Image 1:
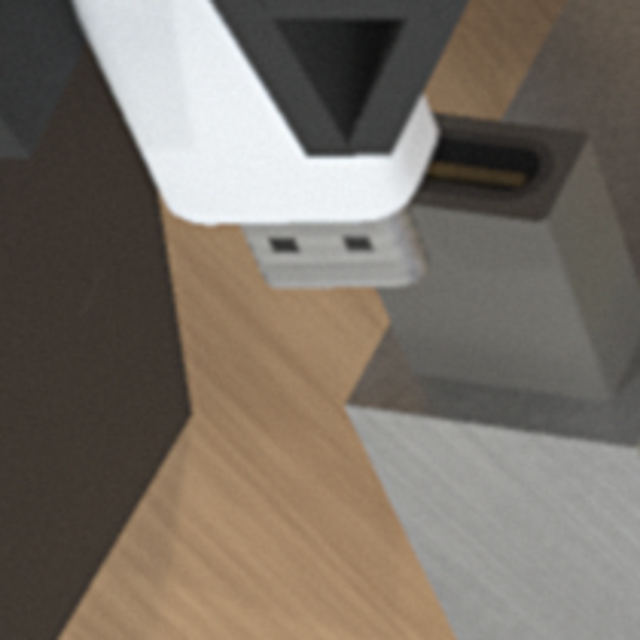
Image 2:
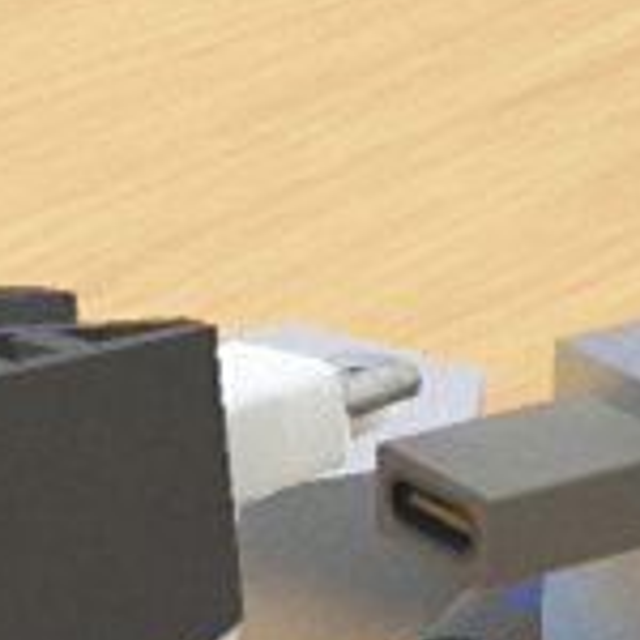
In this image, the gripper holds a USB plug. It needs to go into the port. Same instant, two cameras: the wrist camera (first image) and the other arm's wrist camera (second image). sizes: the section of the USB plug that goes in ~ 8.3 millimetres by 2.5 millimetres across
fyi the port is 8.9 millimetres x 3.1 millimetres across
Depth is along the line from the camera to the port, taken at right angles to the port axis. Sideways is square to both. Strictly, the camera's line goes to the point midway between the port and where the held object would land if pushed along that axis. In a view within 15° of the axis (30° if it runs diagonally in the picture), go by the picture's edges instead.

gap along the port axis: 4 mm
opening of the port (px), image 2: (431, 515)
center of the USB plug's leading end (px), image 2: (383, 370)

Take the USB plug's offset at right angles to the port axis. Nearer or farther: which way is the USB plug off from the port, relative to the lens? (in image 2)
Nearer

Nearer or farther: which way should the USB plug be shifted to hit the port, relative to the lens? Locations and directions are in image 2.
Farther

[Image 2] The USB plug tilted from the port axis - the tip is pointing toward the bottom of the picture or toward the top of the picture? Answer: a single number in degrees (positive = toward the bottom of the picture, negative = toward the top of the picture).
-5

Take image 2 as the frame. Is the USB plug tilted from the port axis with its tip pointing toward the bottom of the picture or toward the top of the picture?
up
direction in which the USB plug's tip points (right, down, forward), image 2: [0.84, -0.34, 0.43]

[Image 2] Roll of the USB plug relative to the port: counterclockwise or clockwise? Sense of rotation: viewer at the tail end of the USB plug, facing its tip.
counterclockwise

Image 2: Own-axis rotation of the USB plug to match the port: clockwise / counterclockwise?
clockwise
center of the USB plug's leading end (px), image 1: (348, 271)
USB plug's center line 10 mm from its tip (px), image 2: (252, 417)
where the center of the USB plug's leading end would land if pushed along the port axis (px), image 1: (371, 321)
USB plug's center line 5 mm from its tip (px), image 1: (319, 202)
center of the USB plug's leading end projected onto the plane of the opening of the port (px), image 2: (437, 357)
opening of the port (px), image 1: (461, 162)
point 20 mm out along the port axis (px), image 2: (165, 585)
